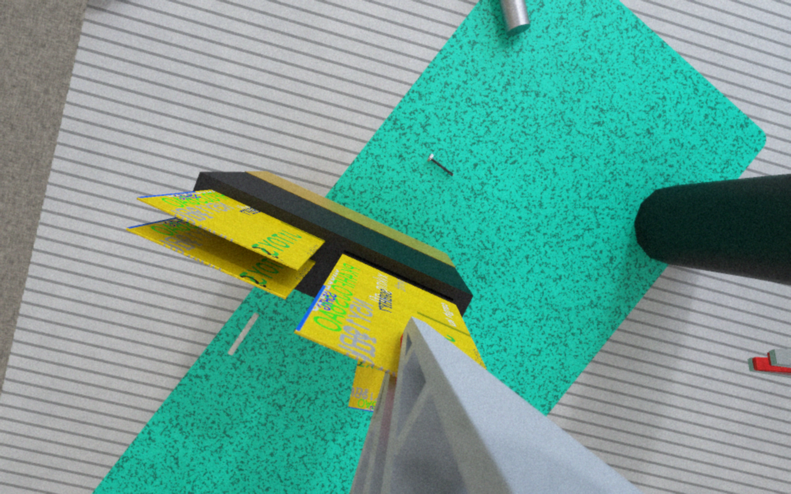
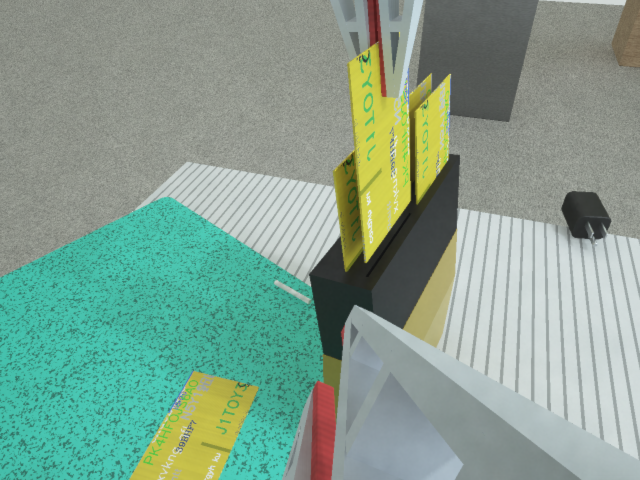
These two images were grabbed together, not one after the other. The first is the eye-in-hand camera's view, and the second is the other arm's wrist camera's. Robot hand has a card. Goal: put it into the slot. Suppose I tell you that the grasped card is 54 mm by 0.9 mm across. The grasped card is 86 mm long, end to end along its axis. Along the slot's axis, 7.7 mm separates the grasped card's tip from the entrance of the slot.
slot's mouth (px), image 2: [390, 242]
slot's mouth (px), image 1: [399, 275]
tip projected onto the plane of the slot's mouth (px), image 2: [390, 242]

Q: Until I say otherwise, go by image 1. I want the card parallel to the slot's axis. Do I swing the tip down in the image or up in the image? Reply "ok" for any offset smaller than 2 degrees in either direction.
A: ok
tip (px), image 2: [389, 229]

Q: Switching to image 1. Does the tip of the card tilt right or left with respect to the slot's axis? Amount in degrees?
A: 0 degrees

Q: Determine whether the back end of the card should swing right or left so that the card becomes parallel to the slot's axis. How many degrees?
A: 0 degrees
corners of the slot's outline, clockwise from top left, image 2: [408, 214], [410, 214], [369, 275], [366, 275]
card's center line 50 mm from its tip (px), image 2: [384, 130]
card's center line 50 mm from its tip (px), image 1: [402, 322]
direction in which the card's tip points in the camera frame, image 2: [0.12, 0.81, 0.58]
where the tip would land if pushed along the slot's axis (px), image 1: [399, 275]
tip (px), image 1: [399, 280]
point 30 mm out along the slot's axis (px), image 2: [387, 188]
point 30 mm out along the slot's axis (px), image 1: [400, 295]
